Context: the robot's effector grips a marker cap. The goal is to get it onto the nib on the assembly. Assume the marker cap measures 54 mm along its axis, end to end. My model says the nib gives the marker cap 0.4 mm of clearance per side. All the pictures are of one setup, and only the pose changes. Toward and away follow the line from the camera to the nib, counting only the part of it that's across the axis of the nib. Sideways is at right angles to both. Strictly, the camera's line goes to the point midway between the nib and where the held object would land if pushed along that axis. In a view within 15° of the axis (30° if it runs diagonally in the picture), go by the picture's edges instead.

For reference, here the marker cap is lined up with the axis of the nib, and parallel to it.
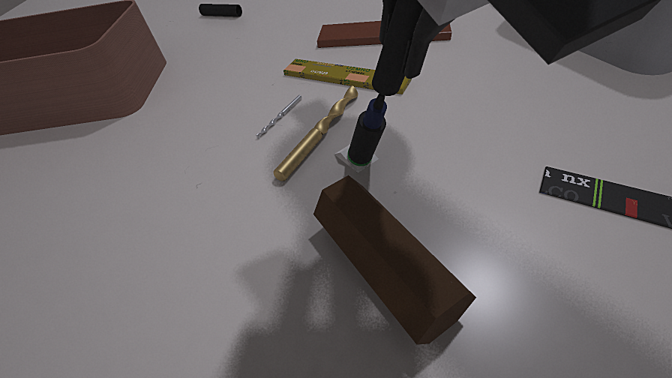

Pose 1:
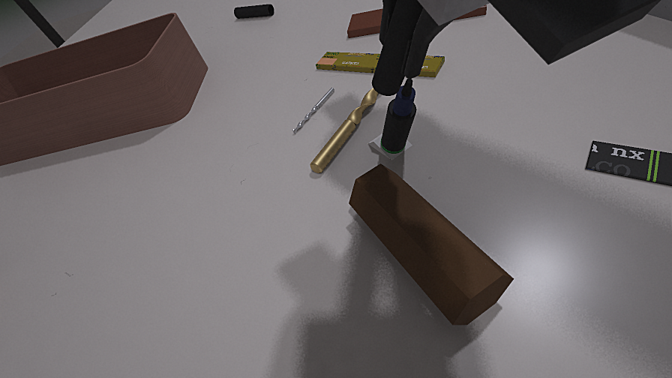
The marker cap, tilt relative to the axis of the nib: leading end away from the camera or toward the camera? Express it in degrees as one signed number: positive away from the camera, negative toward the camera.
-4
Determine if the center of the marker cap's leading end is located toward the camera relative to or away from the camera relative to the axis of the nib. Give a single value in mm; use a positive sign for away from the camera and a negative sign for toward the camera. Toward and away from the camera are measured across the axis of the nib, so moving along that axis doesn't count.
-9

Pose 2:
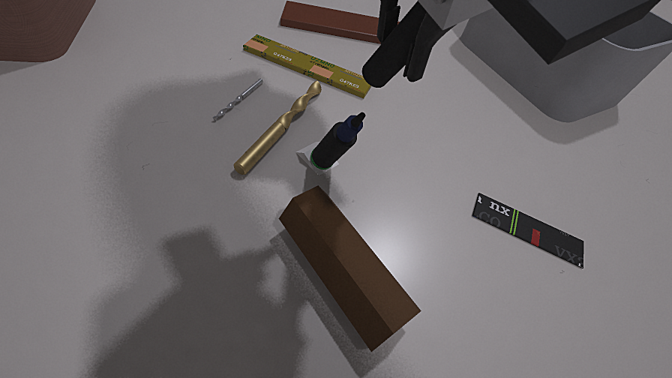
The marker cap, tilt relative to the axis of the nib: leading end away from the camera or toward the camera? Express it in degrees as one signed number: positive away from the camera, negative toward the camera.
2
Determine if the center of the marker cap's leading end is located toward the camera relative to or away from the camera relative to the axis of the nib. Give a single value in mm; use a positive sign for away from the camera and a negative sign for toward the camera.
7

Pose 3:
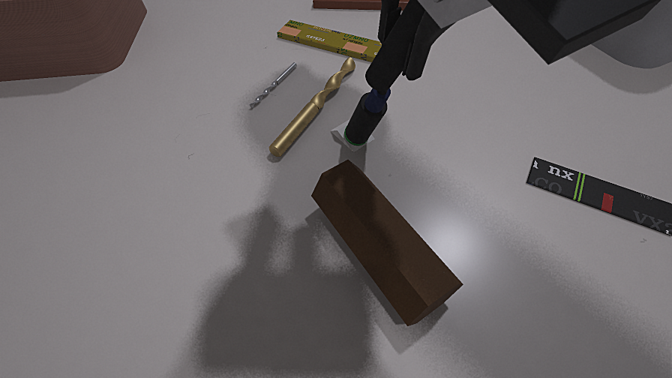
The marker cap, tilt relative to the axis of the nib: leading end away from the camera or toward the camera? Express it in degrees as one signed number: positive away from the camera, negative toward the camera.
-5
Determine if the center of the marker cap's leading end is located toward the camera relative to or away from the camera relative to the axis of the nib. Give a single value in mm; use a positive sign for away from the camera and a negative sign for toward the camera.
-4

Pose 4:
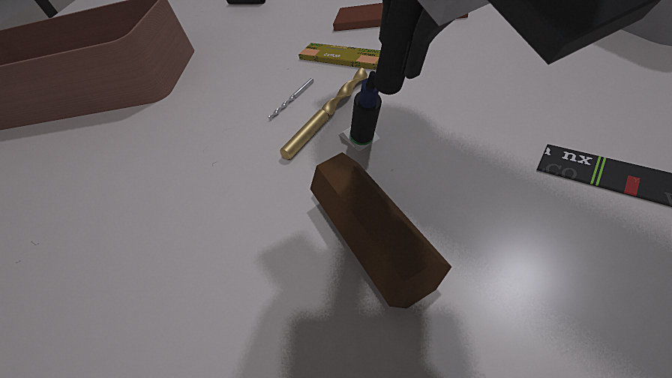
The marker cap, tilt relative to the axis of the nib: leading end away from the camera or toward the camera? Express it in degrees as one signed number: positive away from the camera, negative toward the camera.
1
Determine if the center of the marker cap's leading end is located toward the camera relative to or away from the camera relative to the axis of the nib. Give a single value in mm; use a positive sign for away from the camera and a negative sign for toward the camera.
-10

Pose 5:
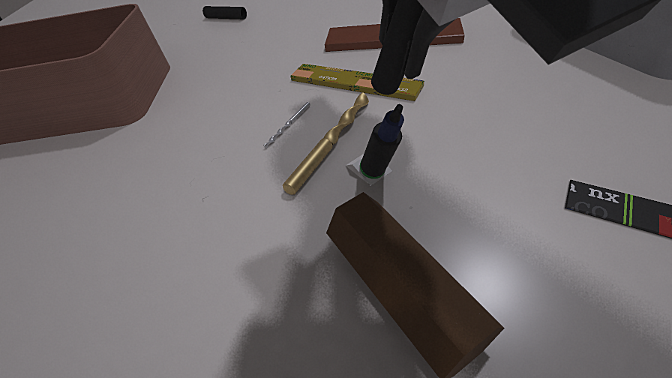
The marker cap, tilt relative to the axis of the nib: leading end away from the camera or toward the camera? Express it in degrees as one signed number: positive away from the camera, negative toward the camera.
1
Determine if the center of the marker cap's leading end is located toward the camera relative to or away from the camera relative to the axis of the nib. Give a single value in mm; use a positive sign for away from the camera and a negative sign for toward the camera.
9

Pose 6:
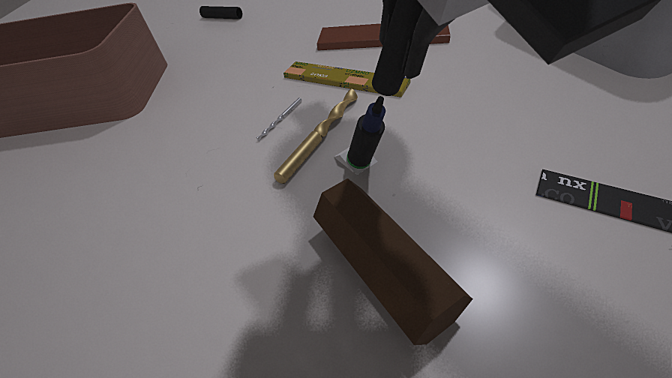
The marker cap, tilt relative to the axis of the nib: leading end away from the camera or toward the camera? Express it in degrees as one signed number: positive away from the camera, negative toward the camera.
0
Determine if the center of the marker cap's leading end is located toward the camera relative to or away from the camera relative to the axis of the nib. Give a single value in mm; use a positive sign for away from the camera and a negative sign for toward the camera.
0

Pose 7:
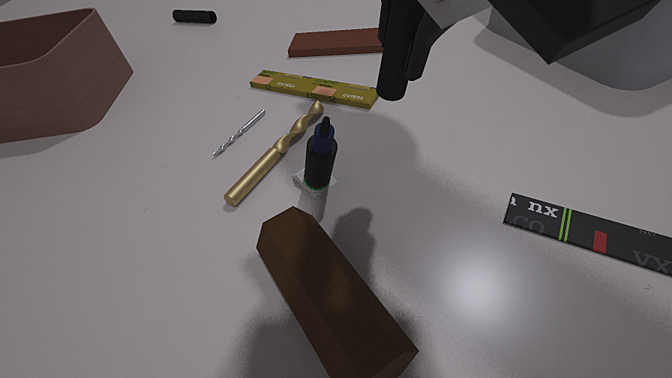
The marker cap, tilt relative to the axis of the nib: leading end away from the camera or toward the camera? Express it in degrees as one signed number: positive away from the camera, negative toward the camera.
-8
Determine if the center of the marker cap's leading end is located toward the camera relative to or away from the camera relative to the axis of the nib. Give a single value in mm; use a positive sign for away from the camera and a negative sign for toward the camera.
22
